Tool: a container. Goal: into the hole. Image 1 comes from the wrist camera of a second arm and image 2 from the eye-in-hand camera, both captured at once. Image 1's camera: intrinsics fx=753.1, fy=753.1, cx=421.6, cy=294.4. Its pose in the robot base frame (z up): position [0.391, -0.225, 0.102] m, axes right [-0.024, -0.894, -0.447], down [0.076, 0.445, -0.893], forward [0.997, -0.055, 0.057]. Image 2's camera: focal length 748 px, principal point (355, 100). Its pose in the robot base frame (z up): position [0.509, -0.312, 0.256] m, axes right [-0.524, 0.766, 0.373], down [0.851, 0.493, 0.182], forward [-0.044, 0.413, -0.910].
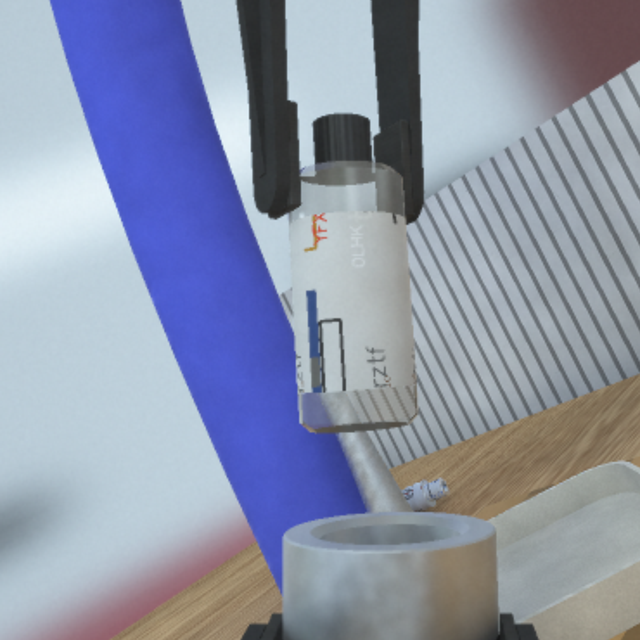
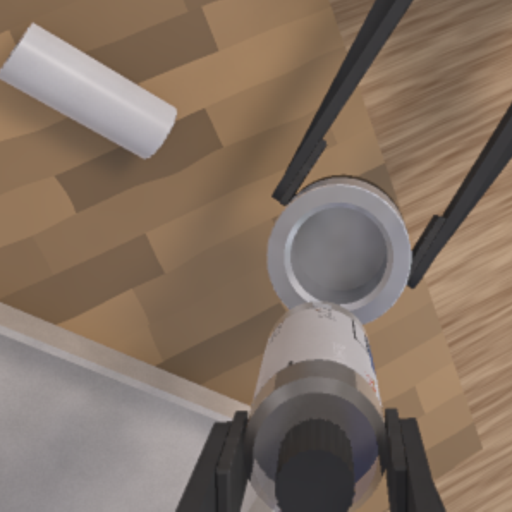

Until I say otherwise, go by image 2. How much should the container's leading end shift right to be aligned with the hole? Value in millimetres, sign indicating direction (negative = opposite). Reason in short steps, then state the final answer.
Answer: Leading end at (318, 350), hole at (338, 257)
Gap along the axis ≈ 18.5 mm
Pushed straight in, it lands at (322, 328)
Its miss has a component of 16.0 px left
Scale that way ≈ 3.58 px/mm
Offset = 16.0 / 3.58 = 4.5 mm
=> 4.5

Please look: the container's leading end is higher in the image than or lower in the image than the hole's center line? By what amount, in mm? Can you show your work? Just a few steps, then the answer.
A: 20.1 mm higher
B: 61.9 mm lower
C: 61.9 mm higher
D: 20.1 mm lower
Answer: Leading end at (318, 350), hole at (338, 257)
Gap along the axis ≈ 18.5 mm
Pushed straight in, it lands at (322, 328)
Its miss has a component of 72.0 px down in the image
Scale that way ≈ 3.58 px/mm
Offset = 72.0 / 3.58 = 20.1 mm
=> D

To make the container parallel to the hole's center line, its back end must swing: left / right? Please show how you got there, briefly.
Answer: Leading end at (318, 350)
50 mm back along its center line: (316, 437)
If it were straight, that would be at (300, 438)
The difference has a component of 15.4 px right
At about 5.32 px/mm, that's 15.4 / 5.32 = 2.9 mm
Its back end leans asin(2.9 / 50) = 3° that way, so its leading end points left
=> left
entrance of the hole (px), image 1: (390, 528)
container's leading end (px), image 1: (360, 427)
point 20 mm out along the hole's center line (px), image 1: (388, 423)
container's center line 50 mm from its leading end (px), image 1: (346, 205)
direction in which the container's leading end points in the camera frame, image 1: [0.07, 0.99, -0.09]
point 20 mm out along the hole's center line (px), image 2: (335, 273)
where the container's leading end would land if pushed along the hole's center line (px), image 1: (361, 513)

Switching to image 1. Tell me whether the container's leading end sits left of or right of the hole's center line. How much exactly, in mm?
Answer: left, 5.9 mm
